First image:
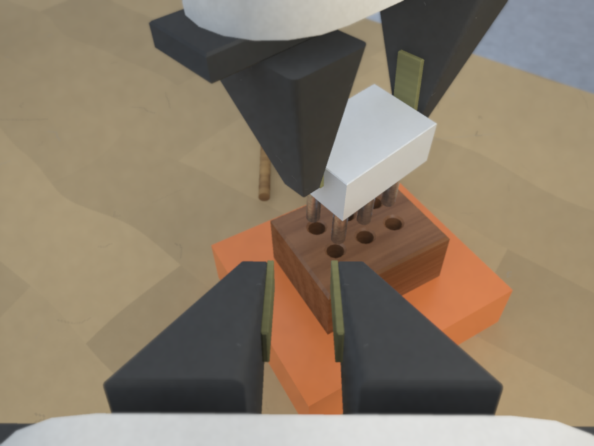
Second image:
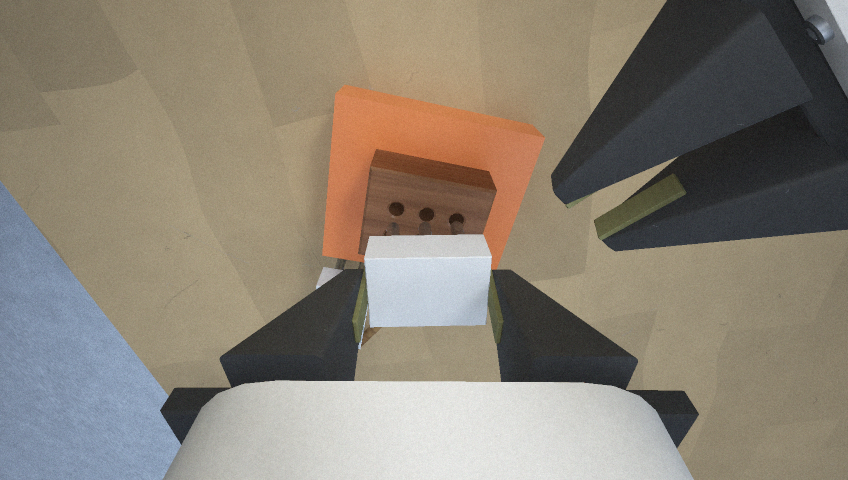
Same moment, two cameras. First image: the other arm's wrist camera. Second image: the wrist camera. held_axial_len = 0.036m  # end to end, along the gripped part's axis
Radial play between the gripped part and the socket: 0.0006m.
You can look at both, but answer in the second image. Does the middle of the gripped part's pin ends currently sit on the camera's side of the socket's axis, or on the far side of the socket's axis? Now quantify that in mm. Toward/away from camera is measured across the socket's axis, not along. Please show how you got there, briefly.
The second image: leading end at (425, 241), socket at (423, 228)
The first image: leading end at (351, 209), socket at (355, 224)
Let g be the gap along the axis, d the offset away from the second image's camera, and s the offset to the right in the second image
s ≈ 0.6 mm
In the second image it looks 5.0 mm out along the axis: 0.49 g + 0.87 d = 5.0
In the first image it looks -1.9 mm across the axis (right is positive): -0.76 d - 0.65 s = -1.9
Solving: g = 6.7 mm, d = 2.0 mm
=> 2.0 mm to the far side
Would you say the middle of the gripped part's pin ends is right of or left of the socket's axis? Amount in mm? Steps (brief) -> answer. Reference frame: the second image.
Leading end at (425, 241), socket at (423, 228)
Gap along the axis ≈ 6.6 mm
Pushed straight in, it lands at (424, 233)
Its miss has a component of 1.4 px right
Scale that way ≈ 2.5 px/mm
Offset = 1.4 / 2.5 = 0.6 mm
=> 0.6 mm right
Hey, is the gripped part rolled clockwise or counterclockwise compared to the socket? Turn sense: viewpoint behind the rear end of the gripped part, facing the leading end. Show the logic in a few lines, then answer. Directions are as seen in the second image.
Across its leading end, its midline runs from (389, 242) to (460, 241)
Matched to the socket, that would run from (390, 235) to (459, 247)
So it's rolled about 12° counterclockwise
=> counterclockwise
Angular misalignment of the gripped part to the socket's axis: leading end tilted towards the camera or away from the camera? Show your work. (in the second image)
If it were straight, the gripped part would be seen about 31° from end-on
It's seen about 27° from end-on
Its rear end leans 31 - 27 = 4° towards the camera, so its leading end points away from the camera
=> away
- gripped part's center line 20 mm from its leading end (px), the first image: (356, 167)
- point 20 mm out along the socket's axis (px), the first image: (358, 182)
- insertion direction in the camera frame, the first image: [0.03, 0.68, 0.73]
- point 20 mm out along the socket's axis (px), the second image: (423, 256)
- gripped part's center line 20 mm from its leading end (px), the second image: (426, 267)
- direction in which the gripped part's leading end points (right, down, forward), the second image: [-0.02, -0.44, 0.90]
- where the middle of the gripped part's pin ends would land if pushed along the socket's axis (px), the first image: (350, 222)
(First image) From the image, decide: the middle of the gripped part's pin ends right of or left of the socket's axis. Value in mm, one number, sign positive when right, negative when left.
-1.8
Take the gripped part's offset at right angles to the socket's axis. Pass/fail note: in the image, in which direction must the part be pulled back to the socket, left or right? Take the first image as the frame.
Right
